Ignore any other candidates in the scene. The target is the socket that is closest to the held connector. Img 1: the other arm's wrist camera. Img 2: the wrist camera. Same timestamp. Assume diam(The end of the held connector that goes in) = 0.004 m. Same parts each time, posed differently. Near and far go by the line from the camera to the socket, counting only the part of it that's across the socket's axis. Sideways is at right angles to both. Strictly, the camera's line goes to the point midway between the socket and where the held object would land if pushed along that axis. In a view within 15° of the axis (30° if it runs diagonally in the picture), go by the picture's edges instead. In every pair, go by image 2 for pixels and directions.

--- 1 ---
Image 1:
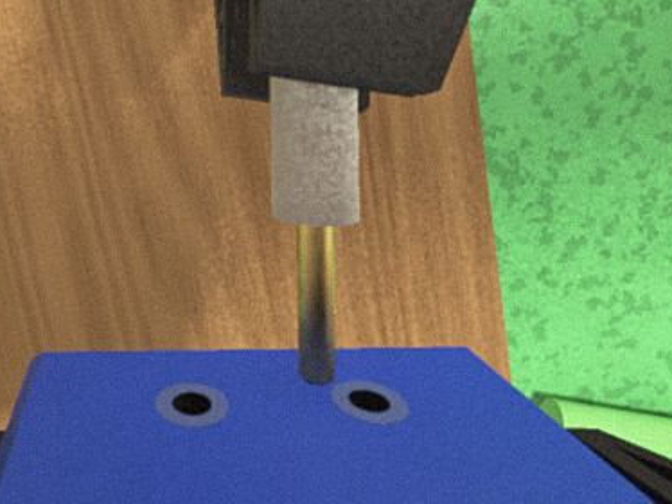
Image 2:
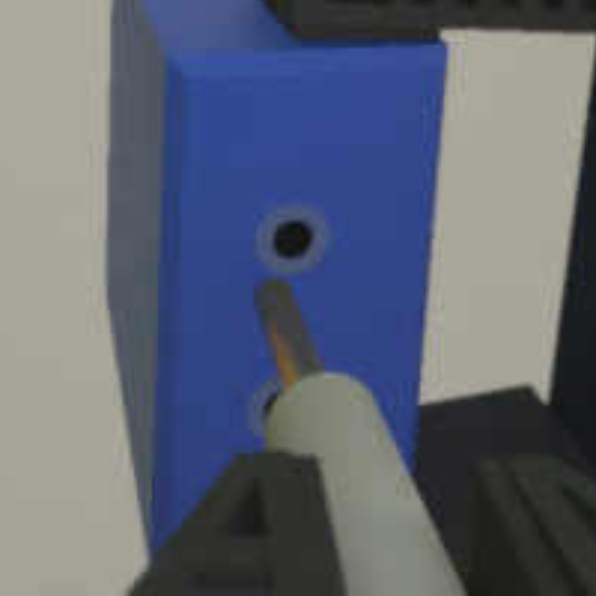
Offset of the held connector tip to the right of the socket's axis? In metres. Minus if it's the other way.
-0.0043
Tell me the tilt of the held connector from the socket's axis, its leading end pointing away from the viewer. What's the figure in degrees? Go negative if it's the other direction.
1
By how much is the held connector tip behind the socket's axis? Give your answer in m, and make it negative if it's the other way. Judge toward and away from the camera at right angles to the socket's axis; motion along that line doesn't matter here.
0.0034
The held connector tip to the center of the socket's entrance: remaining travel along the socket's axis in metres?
0.0011 m

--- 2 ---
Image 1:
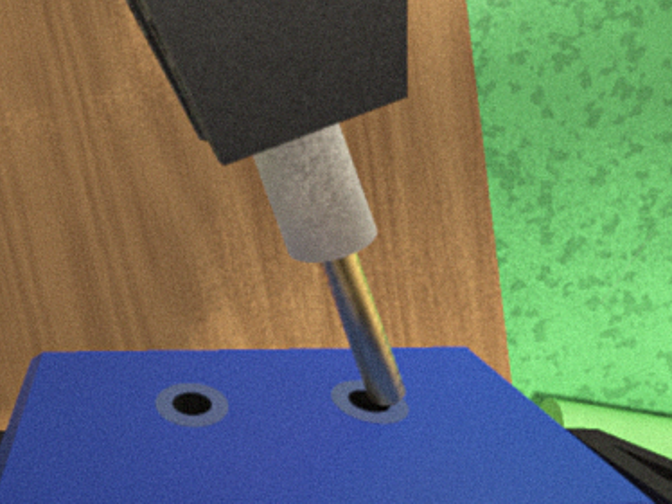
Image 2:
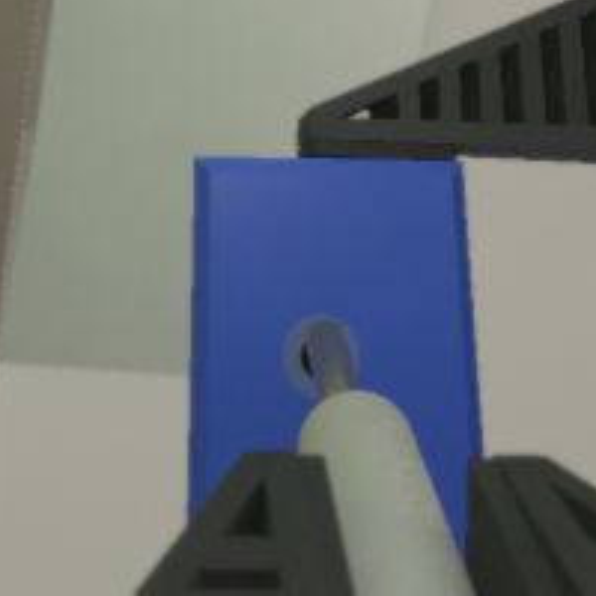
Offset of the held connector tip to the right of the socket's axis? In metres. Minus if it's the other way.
0.0004
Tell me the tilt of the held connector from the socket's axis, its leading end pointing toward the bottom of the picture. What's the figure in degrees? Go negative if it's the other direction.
-20
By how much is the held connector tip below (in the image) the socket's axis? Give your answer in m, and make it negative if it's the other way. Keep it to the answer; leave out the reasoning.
-0.0019
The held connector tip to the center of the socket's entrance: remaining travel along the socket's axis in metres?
0.0006 m
